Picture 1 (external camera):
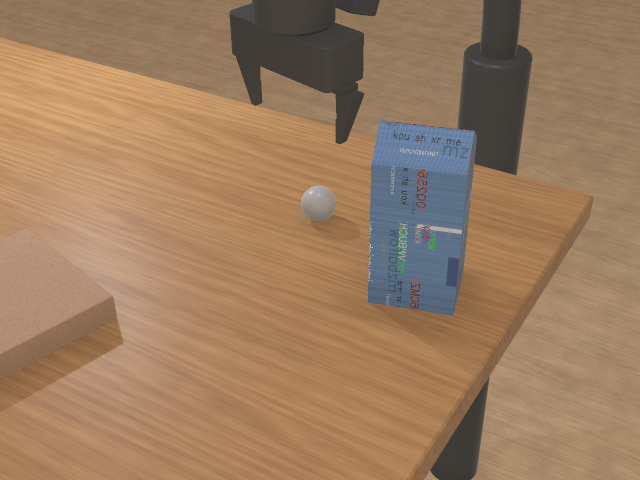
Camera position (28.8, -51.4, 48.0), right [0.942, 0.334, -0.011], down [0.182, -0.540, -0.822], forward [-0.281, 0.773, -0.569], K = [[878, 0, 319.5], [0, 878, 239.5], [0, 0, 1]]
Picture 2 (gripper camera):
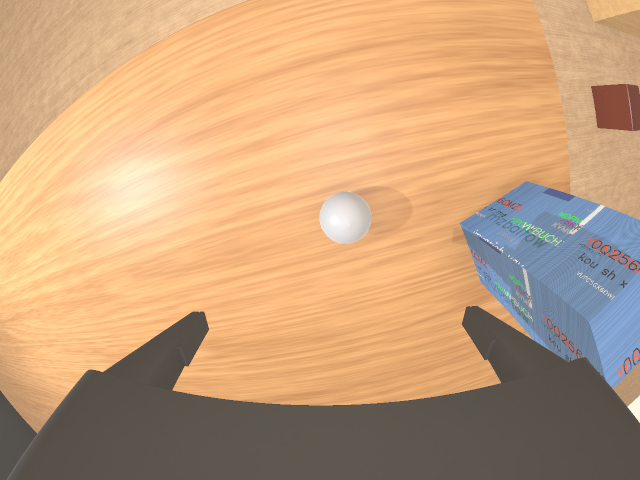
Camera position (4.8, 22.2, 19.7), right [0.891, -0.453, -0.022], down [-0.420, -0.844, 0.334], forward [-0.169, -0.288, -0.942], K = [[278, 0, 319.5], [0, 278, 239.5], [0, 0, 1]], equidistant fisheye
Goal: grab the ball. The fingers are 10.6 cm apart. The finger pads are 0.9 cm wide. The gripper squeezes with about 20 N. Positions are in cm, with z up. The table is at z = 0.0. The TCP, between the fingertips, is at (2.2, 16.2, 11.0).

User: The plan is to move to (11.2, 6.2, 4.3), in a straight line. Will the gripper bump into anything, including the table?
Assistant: Yes
